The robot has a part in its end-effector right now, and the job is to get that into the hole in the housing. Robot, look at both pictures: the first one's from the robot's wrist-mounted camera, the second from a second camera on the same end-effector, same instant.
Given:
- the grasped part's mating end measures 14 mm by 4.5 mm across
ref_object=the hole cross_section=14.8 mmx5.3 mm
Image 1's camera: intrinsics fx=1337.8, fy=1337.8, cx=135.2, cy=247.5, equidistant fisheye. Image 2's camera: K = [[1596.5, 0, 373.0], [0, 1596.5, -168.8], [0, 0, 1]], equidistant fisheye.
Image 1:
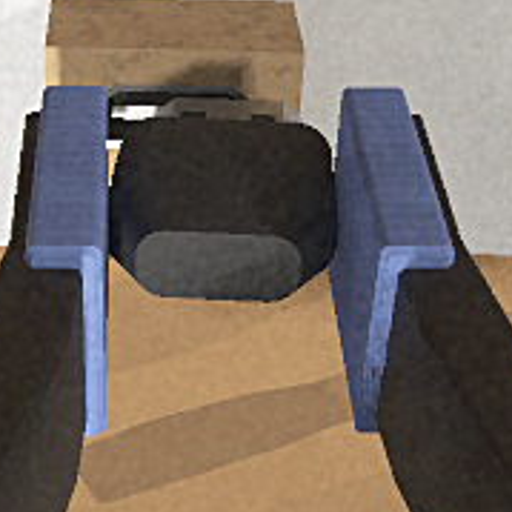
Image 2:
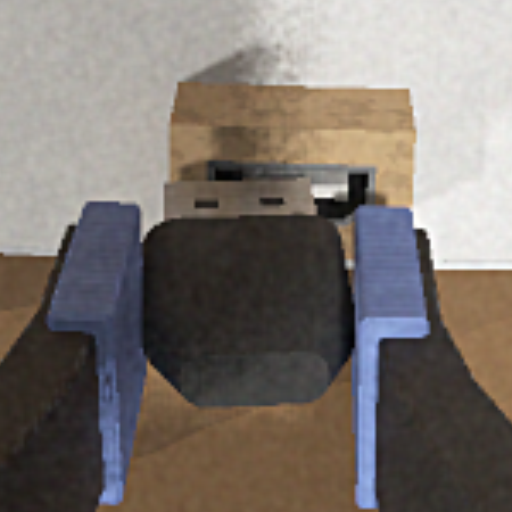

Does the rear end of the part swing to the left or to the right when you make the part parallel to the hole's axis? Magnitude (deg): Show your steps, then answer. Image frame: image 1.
Tip at (228, 121)
20 mm back along its center line: (221, 219)
If it were straight, that would be at (242, 247)
The difference has a component of 19.7 px to the left
At about 12.63 px/mm, that's 19.7 / 12.63 = 1.6 mm
Its rear end leans asin(1.6 / 20) = 5° that way, so its tip points to the right
Final answer: Right, 5°
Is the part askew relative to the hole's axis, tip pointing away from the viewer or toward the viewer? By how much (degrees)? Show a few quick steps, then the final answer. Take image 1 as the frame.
If it were straight, the part would be seen about 30° from end-on
It's seen about 23° from end-on
Its rear end leans 30 - 23 = 7° toward the viewer, so its tip points away from the viewer
Final answer: Away, 7°
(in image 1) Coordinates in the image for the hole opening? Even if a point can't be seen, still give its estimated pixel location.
(172, 116)
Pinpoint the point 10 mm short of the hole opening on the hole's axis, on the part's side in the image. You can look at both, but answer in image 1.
(175, 174)
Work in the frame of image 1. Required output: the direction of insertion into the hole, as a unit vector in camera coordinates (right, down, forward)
[0.00, -0.58, 0.81]
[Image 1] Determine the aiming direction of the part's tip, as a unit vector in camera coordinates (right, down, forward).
[0.09, -0.47, 0.88]
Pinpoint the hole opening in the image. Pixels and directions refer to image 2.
(290, 194)
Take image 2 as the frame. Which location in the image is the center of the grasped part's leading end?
(237, 198)
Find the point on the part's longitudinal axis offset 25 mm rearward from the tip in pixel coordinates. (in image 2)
(252, 359)
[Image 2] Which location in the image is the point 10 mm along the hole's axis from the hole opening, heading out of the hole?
(289, 241)
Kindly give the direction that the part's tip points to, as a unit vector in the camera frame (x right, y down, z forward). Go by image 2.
[-0.12, -0.34, 0.93]
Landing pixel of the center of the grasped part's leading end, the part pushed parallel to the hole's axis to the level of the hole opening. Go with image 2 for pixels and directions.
(237, 194)
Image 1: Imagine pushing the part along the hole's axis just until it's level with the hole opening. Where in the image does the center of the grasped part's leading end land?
(228, 116)
